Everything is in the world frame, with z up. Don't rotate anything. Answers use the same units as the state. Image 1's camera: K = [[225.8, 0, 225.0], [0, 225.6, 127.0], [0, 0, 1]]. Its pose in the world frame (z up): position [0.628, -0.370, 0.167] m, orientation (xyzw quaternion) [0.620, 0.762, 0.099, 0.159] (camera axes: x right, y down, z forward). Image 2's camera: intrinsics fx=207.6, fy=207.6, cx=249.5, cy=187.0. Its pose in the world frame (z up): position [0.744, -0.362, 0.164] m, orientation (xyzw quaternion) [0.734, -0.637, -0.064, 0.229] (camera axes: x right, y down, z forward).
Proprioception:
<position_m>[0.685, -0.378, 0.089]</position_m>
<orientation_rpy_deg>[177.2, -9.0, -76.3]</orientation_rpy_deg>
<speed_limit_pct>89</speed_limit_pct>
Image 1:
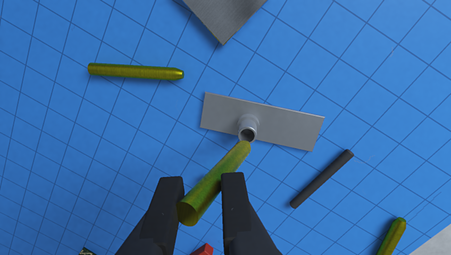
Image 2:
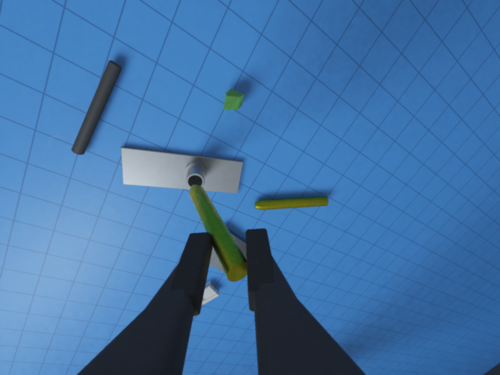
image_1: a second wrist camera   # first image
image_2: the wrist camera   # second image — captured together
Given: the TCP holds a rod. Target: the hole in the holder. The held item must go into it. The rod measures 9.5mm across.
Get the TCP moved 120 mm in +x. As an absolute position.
[0.805, -0.378, 0.089]
